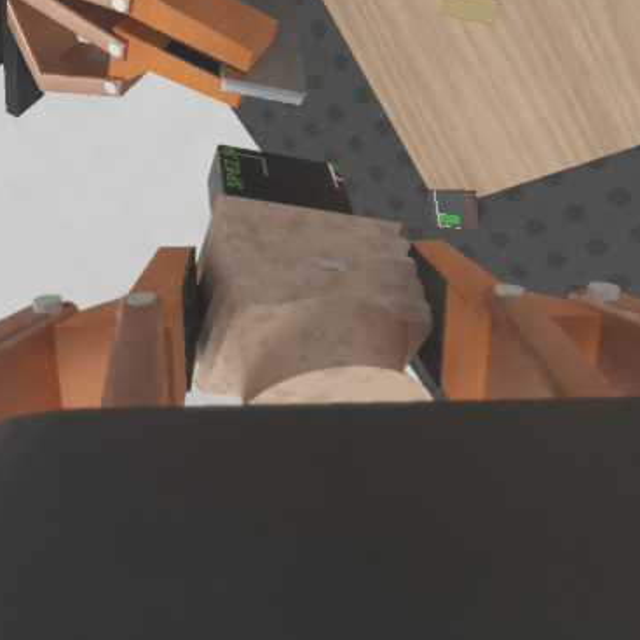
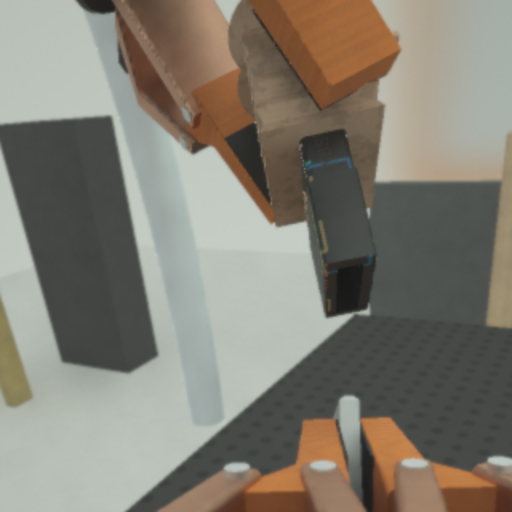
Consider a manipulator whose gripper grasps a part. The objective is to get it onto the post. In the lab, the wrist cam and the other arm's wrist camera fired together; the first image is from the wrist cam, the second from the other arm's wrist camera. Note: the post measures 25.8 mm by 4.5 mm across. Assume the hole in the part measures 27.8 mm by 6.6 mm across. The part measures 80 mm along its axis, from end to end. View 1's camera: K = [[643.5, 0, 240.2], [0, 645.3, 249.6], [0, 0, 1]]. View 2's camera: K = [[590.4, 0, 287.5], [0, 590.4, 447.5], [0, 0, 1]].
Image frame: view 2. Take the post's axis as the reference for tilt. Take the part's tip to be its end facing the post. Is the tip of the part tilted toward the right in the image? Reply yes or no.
yes

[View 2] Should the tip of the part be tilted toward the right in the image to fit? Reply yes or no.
no

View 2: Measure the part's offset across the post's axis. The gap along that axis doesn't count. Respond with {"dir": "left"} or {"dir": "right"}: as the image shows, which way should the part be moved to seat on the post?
{"dir": "left"}

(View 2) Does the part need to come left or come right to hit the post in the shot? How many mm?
Left, 2.0 mm

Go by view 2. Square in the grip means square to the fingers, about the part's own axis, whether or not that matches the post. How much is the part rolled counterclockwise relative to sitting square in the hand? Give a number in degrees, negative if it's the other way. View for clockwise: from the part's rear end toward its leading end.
-17

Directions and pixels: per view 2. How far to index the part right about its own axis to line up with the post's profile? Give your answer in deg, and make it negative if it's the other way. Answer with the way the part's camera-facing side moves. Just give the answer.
2

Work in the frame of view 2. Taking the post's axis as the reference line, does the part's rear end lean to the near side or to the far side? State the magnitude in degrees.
2° to the far side

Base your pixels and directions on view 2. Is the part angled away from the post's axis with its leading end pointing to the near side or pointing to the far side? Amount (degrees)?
2° to the near side

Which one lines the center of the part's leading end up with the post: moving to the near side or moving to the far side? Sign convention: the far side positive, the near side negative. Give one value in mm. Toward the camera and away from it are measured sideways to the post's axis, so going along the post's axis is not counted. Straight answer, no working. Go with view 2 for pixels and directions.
-2.0
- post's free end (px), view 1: (263, 94)
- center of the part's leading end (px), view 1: (272, 173)
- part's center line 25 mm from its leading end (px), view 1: (286, 233)
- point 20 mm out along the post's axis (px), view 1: (266, 139)
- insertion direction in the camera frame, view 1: [-0.01, -0.78, 0.63]
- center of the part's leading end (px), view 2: (348, 290)
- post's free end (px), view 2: (344, 405)
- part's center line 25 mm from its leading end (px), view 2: (329, 205)
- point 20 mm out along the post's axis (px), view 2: (342, 329)
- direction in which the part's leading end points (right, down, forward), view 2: [0.19, 0.97, -0.16]
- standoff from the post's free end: 31.2 mm
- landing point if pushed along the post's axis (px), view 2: (352, 406)
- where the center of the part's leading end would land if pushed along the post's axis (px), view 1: (267, 101)
